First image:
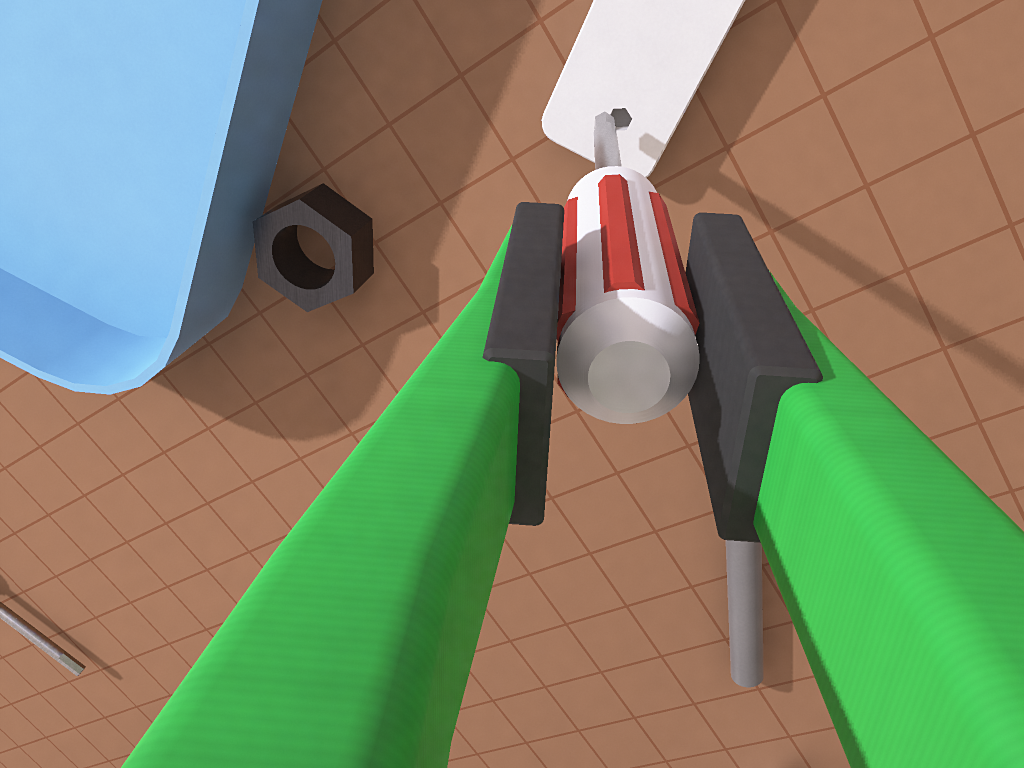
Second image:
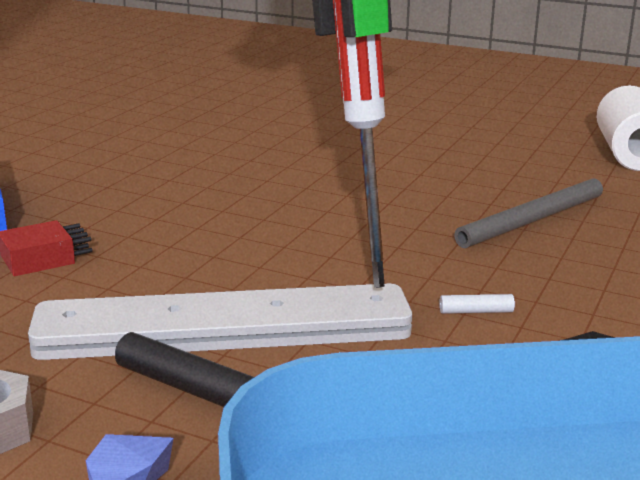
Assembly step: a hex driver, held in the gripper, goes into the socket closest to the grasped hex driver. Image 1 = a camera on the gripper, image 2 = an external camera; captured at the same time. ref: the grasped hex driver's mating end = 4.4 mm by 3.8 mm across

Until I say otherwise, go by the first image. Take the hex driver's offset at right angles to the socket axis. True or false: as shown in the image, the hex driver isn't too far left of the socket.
False
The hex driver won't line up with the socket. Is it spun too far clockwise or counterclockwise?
It's spun 22° too far counterclockwise.
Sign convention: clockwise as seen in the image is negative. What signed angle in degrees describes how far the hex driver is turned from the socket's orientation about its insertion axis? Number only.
22
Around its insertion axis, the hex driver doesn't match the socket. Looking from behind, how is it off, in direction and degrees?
Counter-clockwise by 22°
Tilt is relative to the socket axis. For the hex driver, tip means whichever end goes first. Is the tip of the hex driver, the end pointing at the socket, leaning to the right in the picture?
No
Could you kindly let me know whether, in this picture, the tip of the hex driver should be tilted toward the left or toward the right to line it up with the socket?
The tip should be tilted toward the right.
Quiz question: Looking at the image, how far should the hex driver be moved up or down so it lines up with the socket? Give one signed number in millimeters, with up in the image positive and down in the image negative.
-0.7 mm
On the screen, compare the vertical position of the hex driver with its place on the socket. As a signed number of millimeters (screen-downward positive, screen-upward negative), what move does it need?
+0.7 mm
